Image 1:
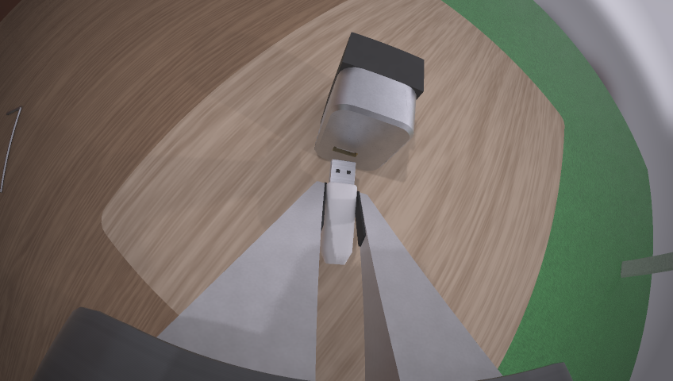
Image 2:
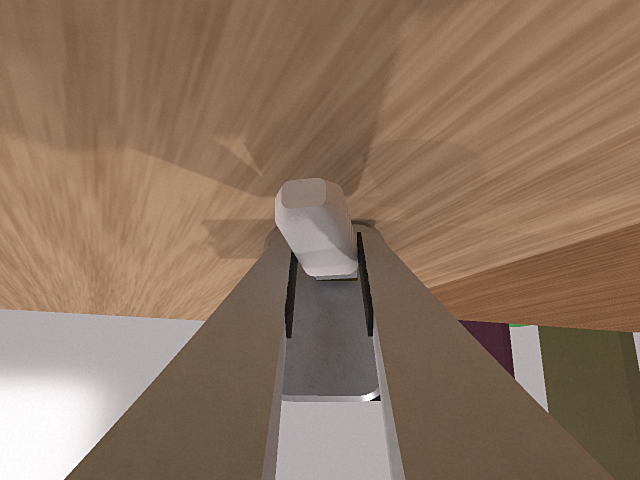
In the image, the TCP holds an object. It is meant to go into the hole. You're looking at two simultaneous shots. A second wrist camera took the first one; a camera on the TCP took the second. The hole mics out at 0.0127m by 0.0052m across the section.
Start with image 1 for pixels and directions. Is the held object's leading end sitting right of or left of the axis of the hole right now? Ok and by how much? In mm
0 mm
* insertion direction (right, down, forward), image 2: [0.02, 0.29, 0.96]
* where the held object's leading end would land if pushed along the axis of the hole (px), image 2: [336, 276]
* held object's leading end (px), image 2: [336, 271]
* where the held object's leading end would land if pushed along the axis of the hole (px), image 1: [345, 151]
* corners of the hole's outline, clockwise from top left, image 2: [315, 264], [357, 264], [357, 281], [315, 281]
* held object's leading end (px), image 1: [343, 161]
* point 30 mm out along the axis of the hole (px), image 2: [337, 244]
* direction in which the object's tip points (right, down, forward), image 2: [0.16, 0.37, 0.91]
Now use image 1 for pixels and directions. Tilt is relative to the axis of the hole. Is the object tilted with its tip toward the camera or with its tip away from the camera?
It's tilted 6° with its tip toward the camera.
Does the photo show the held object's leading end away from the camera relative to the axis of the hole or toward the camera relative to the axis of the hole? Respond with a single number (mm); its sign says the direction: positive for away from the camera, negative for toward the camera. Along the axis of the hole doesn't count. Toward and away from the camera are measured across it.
-1
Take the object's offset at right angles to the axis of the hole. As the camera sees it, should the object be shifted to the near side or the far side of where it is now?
the far side
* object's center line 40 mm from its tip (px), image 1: [336, 243]
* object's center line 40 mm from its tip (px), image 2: [312, 213]
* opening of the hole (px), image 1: [344, 151]
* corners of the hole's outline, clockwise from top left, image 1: [334, 146], [358, 153], [355, 157], [331, 150]
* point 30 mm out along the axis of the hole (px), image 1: [332, 208]
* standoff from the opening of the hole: 6 mm
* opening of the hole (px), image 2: [336, 272]
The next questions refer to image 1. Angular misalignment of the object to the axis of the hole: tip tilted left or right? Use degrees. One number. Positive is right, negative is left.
-7
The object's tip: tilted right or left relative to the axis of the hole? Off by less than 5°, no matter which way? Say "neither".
left
